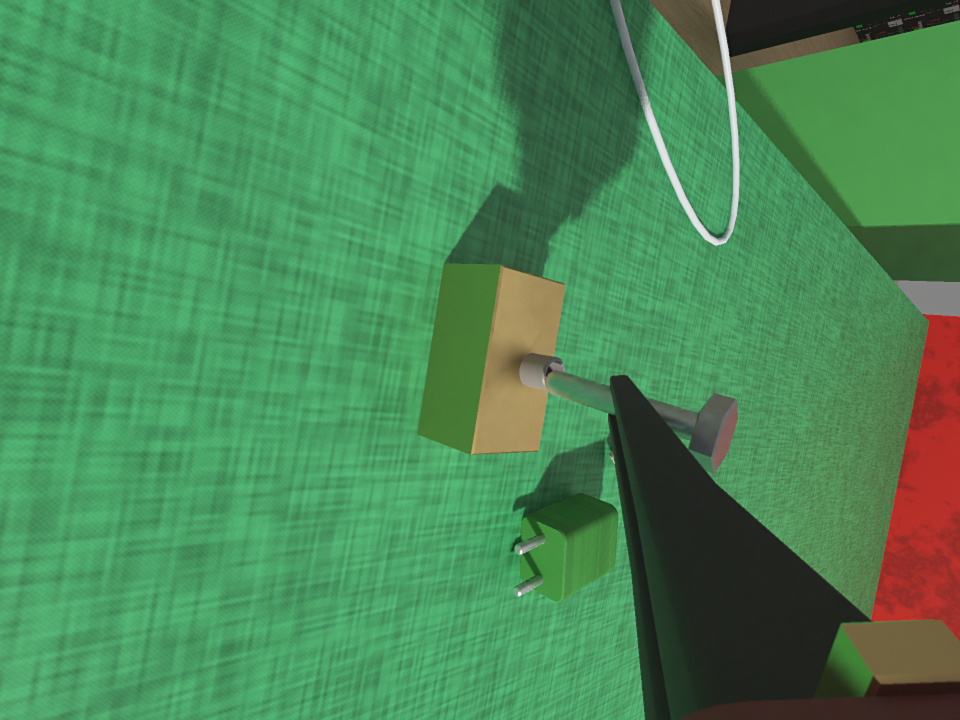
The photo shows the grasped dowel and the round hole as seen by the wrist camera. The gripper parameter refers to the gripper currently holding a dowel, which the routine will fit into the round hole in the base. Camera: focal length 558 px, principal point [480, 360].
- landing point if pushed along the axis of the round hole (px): [541, 378]
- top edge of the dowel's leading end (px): [548, 374]
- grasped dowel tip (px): [546, 379]
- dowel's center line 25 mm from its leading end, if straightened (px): [612, 393]
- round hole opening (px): [554, 374]
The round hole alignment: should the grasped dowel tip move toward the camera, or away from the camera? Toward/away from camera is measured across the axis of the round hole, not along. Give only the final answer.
away
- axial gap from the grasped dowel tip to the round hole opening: 2.2 mm
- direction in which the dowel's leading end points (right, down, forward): [-0.78, -0.25, 0.57]
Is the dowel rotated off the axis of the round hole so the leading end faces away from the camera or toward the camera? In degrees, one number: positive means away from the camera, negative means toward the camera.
-11
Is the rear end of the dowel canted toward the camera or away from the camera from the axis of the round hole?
away
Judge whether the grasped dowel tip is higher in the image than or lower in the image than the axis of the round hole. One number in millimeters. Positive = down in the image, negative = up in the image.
+2.2
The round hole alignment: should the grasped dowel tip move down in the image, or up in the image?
up
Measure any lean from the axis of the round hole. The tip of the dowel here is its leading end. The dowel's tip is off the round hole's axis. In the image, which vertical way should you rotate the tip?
Down
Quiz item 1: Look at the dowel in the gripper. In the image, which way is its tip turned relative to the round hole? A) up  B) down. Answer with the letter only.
A
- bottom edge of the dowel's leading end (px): [545, 385]
